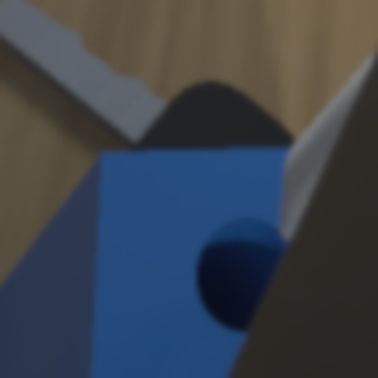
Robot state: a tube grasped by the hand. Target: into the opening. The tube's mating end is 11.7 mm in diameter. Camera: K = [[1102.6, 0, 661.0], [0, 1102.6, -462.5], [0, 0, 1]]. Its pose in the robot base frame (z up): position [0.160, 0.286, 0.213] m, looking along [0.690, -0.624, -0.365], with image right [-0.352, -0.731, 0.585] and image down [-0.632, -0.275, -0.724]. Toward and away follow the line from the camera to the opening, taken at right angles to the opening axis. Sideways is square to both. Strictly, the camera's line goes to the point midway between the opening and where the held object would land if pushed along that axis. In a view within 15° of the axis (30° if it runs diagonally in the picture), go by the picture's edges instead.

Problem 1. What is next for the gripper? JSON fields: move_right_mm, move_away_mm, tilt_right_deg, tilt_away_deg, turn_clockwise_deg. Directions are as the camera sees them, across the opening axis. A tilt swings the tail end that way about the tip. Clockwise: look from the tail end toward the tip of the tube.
{"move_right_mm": 0.0, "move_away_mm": 0.0, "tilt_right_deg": 0, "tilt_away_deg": 0, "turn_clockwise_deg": 0}
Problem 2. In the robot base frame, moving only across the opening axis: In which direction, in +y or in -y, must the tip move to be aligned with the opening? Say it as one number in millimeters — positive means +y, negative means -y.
0.0
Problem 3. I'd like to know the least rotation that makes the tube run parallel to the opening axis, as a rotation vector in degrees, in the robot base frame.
[0, 0, 0]
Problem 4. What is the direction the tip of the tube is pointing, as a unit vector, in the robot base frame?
[0.00, 0.00, -1.00]
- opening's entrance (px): (247, 272)
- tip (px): (290, 226)
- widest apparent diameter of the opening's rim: 115 px
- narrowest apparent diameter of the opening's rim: 101 px
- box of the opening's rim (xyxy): [196, 217, 296, 332]
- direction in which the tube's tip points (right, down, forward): [-0.58, 0.73, 0.37]
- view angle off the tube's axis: 34 degrees
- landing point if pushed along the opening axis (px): (247, 272)
